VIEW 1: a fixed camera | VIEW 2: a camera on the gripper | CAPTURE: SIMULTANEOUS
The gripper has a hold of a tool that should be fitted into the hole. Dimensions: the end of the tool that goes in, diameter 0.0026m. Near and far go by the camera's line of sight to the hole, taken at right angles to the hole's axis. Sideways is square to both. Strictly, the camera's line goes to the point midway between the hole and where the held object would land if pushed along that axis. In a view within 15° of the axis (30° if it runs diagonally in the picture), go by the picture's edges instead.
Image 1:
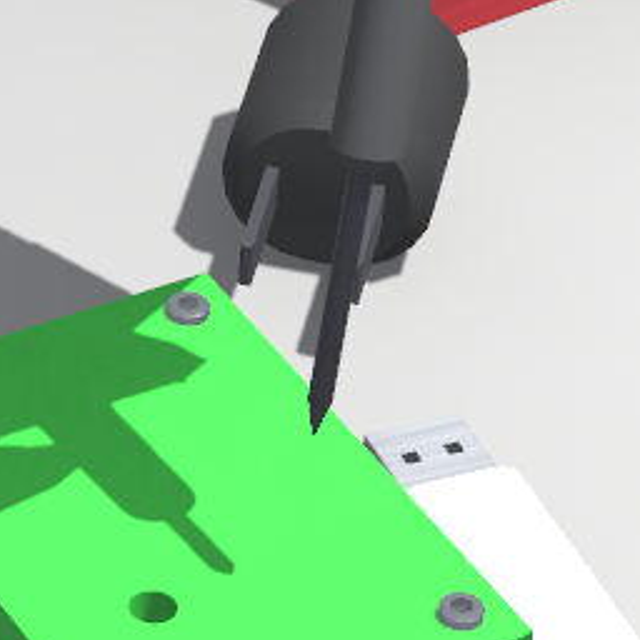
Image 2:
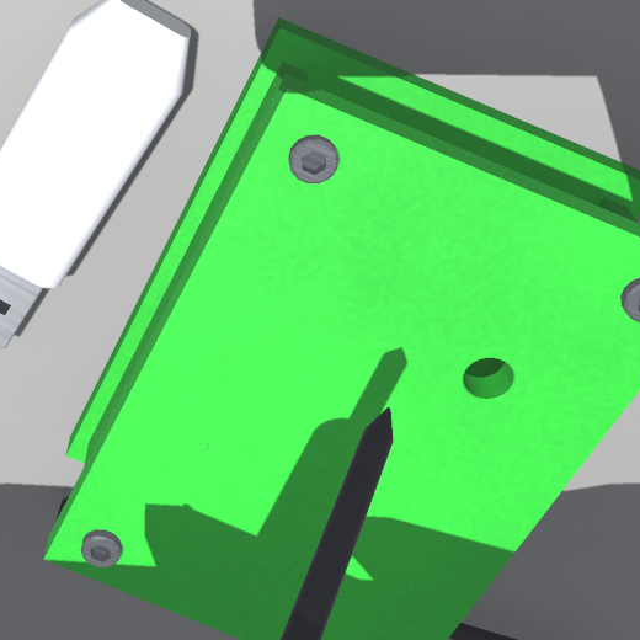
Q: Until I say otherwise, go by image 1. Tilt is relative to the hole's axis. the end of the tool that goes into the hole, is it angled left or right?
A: left
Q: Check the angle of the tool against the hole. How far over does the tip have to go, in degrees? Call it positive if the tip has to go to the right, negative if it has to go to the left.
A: +5°
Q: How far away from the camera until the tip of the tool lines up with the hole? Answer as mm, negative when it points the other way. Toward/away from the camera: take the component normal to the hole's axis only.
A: -6.2
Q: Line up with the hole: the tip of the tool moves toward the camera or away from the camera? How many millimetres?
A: 6.2 mm toward
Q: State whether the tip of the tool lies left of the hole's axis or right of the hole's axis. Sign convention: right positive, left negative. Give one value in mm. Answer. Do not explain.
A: 15.0
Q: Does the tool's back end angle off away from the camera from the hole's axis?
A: yes
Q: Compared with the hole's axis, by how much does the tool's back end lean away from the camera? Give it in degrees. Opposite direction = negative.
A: 20
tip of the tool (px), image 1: (313, 434)
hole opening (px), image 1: (152, 606)
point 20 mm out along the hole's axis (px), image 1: (163, 458)
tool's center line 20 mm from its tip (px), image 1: (347, 251)
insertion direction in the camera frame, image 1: [-0.01, 0.80, 0.60]
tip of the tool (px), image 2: (388, 409)
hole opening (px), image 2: (488, 379)
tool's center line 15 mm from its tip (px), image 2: (343, 526)
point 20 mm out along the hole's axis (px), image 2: (532, 503)
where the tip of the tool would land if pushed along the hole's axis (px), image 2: (366, 298)
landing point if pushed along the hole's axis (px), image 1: (300, 580)
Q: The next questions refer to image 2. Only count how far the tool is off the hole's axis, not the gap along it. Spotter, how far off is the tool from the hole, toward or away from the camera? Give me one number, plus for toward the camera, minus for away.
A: +13.0 mm
